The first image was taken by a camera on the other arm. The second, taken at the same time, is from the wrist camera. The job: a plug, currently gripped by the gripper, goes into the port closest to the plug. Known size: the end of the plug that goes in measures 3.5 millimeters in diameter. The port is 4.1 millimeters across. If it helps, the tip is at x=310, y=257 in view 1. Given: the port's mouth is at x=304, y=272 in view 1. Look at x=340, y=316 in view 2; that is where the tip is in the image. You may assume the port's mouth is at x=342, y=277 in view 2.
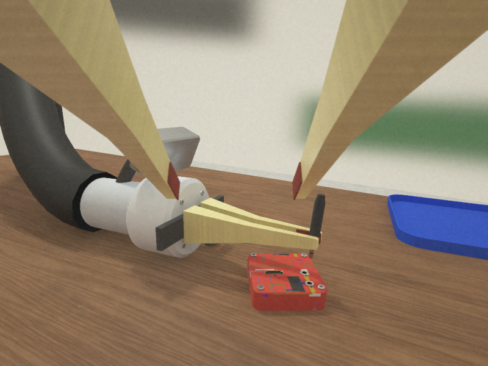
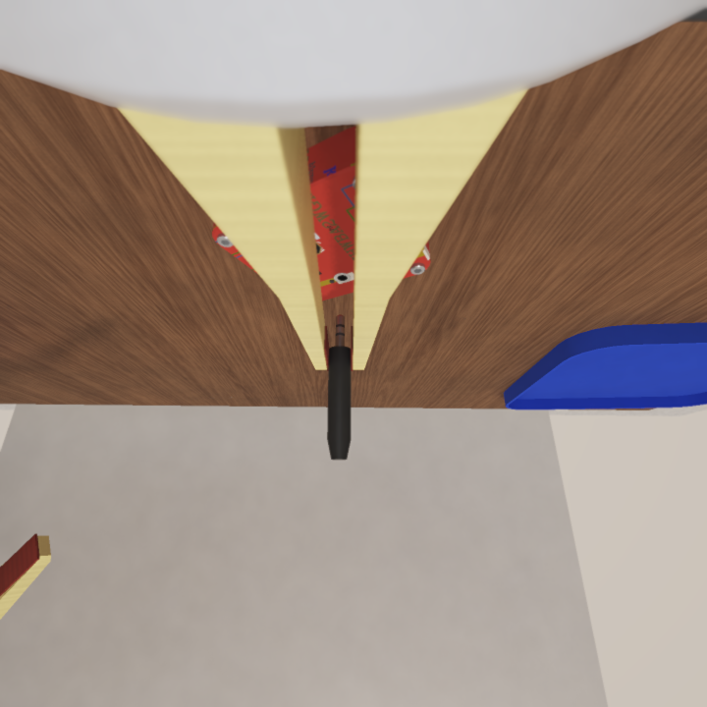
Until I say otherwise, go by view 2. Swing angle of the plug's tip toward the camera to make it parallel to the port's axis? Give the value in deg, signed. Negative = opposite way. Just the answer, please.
-3
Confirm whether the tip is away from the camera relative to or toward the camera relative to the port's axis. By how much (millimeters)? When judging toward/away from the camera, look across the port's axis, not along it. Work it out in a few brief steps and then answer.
View 2: tip at x=340, y=316, port at x=342, y=277
View 1: tip at x=310, y=257, port at x=304, y=272
Let g be the gap along the axis, d the offset away from view 2's camera, and s the offset to the right in view 2
s ≈ -0.7 mm
In view 2 it looks 14.8 mm out along the axis: 0.84 g + 0.54 d = 14.8
In view 1 it looks 3.8 mm across the axis (right is positive): 0.98 d + 0.21 s = 3.8
Solving: g = 15.0 mm, d = 4.0 mm
=> away, 4.0 mm
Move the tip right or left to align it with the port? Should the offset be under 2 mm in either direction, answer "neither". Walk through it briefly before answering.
Tip at x=340, y=316, port at x=342, y=277
Gap along the axis ≈ 15.1 mm
Pushed straight in, it lands at x=340, y=283
Its miss has a component of 1.8 px left
Scale that way ≈ 2.47 px/mm
Offset = 1.8 / 2.47 = 0.7 mm
=> neither
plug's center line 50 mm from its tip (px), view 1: x=320, y=200
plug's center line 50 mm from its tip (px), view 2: x=339, y=446
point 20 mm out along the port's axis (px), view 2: x=342, y=322
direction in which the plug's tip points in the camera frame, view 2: [0.00, -0.95, 0.32]
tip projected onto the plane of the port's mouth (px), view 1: x=308, y=274
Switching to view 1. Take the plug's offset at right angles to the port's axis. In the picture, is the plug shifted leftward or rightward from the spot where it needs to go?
It's shifted rightward.
